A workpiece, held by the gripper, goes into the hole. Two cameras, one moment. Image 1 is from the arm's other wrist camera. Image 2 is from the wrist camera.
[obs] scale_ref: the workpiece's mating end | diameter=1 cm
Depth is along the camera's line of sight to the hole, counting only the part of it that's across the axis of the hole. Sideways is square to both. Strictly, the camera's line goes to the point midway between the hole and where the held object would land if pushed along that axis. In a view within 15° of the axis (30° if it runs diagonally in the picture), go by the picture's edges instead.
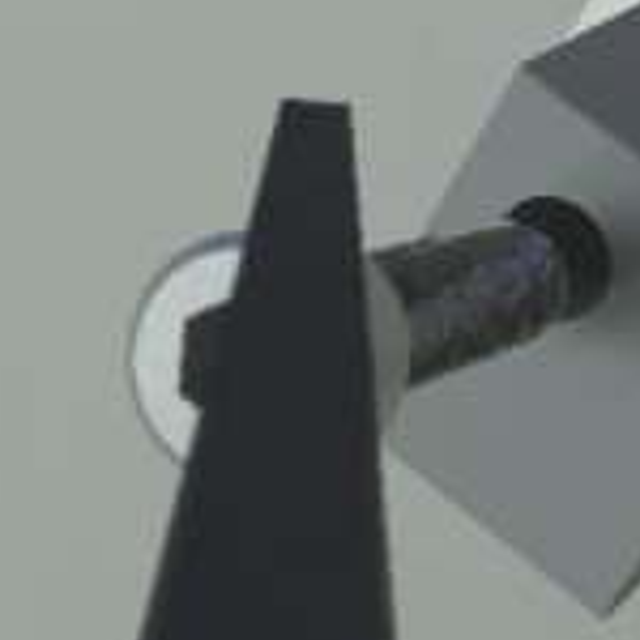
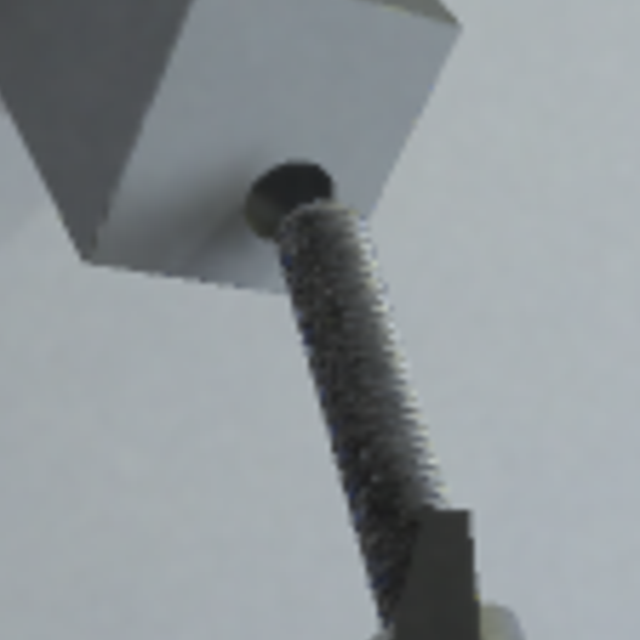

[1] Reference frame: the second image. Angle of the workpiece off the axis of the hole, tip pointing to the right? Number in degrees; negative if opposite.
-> 13

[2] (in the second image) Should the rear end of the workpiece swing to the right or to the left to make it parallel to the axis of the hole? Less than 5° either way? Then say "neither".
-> right

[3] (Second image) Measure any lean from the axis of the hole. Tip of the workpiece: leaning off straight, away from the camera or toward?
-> Toward

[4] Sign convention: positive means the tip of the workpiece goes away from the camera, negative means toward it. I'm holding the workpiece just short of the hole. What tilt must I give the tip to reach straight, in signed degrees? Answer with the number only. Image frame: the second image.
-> 9
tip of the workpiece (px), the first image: (507, 283)
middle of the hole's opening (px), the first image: (551, 259)
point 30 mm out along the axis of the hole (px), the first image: (376, 376)
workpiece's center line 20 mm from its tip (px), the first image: (434, 306)
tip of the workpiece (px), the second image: (319, 229)
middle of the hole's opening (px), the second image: (290, 202)
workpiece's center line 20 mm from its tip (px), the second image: (363, 381)
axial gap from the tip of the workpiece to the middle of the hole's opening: 6.2 mm
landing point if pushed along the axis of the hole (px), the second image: (298, 197)
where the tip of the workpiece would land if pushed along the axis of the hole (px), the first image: (540, 261)
